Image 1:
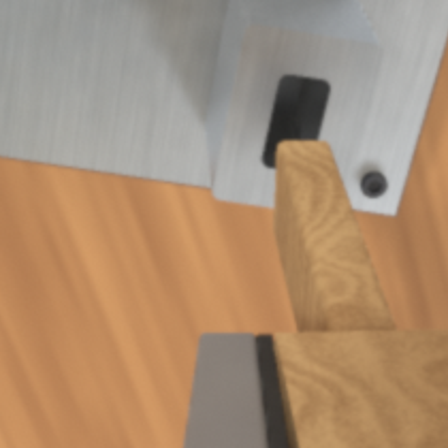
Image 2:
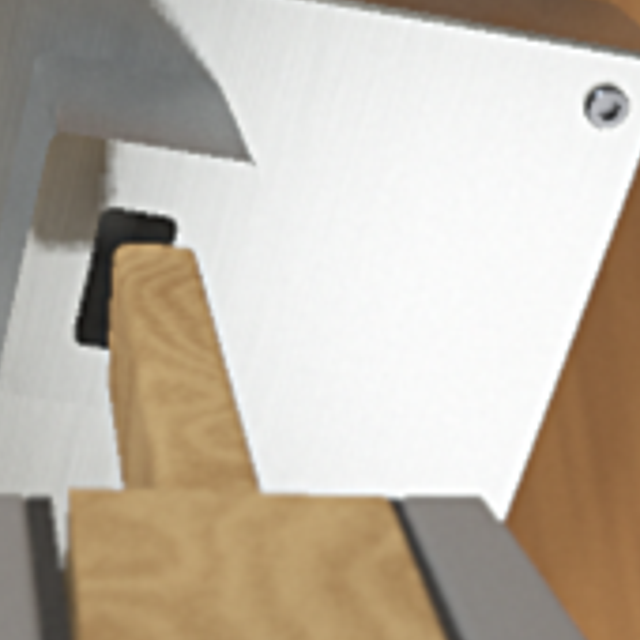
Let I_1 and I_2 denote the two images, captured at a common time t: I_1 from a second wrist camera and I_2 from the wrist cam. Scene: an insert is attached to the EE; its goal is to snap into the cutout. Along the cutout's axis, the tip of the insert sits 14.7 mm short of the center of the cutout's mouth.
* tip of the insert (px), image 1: (301, 188)
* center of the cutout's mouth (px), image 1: (295, 124)
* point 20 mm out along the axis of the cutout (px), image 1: (312, 186)
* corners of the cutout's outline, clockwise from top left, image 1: (280, 72), (332, 81), (309, 174), (259, 166)
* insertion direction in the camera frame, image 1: [-0.02, -0.53, 0.85]
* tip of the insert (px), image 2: (151, 321)
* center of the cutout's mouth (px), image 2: (124, 282)
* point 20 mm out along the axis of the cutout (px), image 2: (147, 379)
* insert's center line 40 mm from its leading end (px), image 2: (200, 562)
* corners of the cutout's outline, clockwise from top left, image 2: (102, 204), (182, 217), (146, 356), (69, 344)
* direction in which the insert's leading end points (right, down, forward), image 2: [0.04, -0.47, 0.88]
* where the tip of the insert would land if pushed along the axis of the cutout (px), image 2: (134, 253)
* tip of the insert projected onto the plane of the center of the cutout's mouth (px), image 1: (289, 143)
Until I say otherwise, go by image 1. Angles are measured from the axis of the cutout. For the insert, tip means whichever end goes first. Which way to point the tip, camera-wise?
Away from the camera.
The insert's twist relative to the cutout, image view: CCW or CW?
CCW
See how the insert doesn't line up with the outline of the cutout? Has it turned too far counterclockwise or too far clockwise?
counterclockwise
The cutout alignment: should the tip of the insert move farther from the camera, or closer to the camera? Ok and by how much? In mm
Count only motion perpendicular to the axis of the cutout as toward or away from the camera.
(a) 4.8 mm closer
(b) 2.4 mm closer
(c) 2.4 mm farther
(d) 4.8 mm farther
b
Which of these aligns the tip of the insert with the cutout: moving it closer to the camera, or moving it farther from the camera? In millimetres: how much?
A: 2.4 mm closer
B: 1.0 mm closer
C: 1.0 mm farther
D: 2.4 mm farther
A
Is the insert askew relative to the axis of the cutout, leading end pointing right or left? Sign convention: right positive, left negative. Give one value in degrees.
-1
